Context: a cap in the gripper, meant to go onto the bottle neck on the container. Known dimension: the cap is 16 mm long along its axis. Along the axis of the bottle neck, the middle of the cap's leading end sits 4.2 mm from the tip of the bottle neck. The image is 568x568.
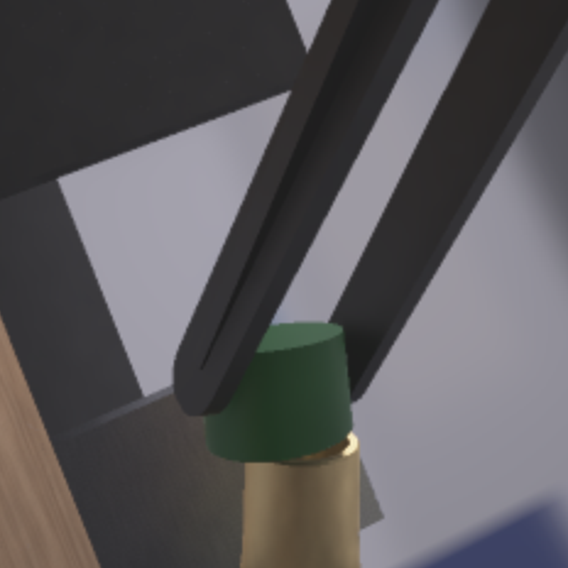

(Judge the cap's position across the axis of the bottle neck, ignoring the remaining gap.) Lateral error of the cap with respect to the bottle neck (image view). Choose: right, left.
Left
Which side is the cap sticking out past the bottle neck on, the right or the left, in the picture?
left
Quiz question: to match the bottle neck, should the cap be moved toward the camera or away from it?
Away from it
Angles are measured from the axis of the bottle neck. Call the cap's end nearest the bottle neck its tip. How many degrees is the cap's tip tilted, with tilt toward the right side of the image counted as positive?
7°
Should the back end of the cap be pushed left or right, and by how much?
Right, 7°
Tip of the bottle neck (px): (302, 440)
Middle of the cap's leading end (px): (280, 433)
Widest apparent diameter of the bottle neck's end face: 110 px
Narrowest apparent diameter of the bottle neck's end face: 41 px
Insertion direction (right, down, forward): [-0.02, 1.00, -0.06]
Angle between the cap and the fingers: 36°
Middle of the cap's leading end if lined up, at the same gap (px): (303, 417)
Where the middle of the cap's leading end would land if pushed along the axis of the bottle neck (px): (279, 458)
